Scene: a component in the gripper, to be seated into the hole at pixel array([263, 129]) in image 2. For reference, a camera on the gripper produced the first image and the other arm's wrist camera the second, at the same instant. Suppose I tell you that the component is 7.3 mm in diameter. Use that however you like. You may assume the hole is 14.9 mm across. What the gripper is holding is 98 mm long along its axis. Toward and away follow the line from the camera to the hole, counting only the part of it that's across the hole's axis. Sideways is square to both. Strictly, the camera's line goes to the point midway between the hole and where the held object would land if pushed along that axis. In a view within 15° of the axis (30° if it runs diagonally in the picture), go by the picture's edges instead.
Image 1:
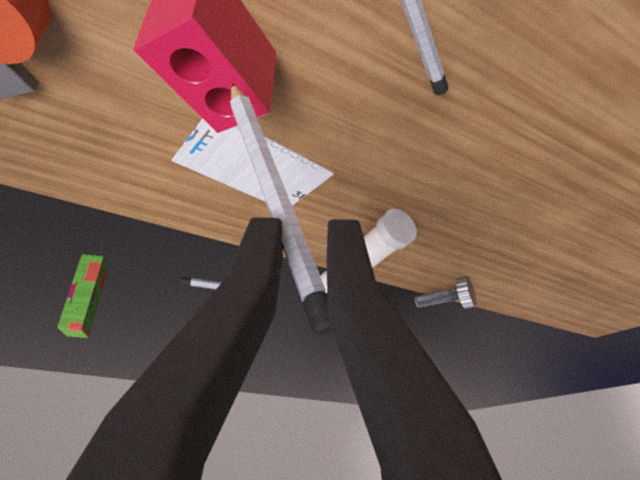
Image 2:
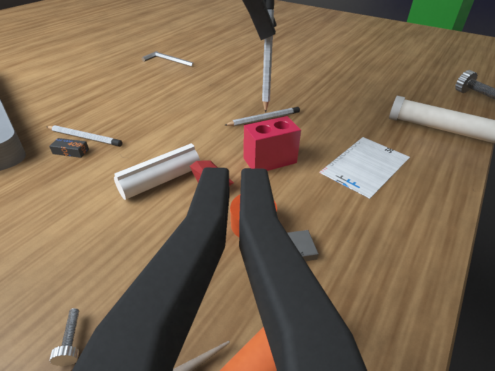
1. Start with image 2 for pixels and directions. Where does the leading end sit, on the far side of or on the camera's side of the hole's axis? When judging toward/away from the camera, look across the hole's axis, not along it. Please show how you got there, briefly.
Image 2: leading end at (265, 112), hole at (263, 129)
Image 1: leading end at (232, 84), hole at (190, 66)
Let g be the gap along the axis, d the offset away from image 2's camera, and s the offset to the right in image 2
s ≈ 1.1 mm
In image 2 it looks 15.6 mm out along the axis: 0.85 g + 0.53 d = 15.6
In image 1 it looks 15.1 mm across the axis (right is positive): 0.89 d + 0.45 s = 15.1
Solving: g = 8.1 mm, d = 16.4 mm
So: Far side
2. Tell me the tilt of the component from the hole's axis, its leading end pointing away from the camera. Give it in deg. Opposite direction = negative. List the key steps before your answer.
If it were straight, the component would be seen about 61° from end-on
It's seen about 82° from end-on
Its back end leans 82 - 61 = 21° away from the camera, so its leading end points towards the camera
So: -21
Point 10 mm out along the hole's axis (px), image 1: (185, 84)
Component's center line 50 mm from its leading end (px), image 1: (272, 187)
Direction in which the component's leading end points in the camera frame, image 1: [-0.34, -0.81, 0.48]
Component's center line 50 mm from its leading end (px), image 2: (267, 56)
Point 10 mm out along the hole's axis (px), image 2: (264, 119)
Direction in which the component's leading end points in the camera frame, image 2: [-0.02, 0.94, 0.35]
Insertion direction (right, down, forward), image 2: [-0.01, 0.75, 0.66]
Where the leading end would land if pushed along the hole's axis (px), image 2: (265, 120)
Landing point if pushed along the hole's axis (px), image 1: (235, 68)
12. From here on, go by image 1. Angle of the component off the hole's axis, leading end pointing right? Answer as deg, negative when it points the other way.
-19
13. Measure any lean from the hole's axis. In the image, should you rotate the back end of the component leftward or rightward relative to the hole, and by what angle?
Leftward, 19°
